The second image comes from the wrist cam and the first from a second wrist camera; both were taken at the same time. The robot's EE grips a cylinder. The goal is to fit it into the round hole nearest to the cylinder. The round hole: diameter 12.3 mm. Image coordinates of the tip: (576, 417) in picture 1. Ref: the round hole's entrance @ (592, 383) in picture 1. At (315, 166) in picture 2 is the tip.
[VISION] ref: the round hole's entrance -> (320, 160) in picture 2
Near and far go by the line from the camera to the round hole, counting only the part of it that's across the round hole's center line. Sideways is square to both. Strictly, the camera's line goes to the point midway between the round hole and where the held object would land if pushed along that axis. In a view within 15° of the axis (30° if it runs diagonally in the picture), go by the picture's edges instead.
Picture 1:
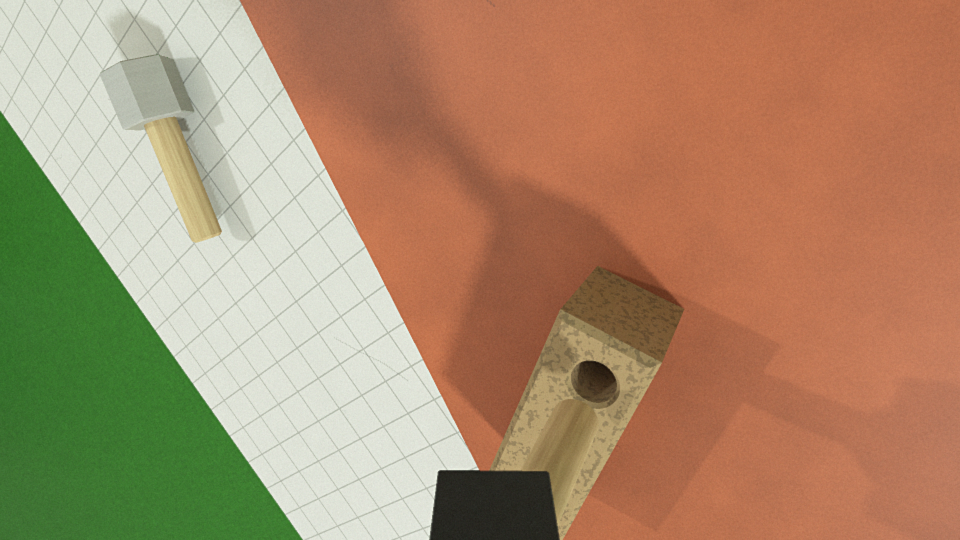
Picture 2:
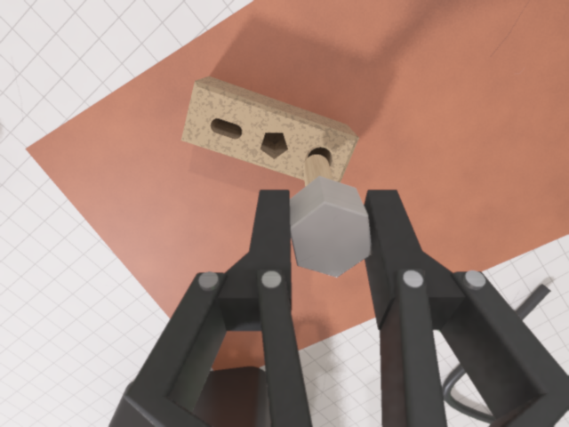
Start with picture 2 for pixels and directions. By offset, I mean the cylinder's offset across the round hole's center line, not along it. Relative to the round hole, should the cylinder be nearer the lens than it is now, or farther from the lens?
Farther
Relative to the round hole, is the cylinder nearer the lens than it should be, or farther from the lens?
Nearer
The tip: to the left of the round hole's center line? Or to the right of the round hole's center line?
Left
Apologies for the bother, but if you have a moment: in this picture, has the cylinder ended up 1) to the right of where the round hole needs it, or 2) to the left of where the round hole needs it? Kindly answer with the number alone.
2
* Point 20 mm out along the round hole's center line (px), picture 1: (568, 424)
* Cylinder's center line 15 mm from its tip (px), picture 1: (559, 453)
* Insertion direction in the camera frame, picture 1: [0.43, -0.32, 0.84]
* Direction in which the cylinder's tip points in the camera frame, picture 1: [0.39, -0.35, 0.85]
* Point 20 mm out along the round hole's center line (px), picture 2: (324, 172)
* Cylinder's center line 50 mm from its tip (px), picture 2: (325, 215)
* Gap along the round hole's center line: 11.9 mm
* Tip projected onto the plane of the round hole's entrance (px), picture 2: (313, 159)
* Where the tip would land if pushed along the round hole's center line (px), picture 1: (590, 393)
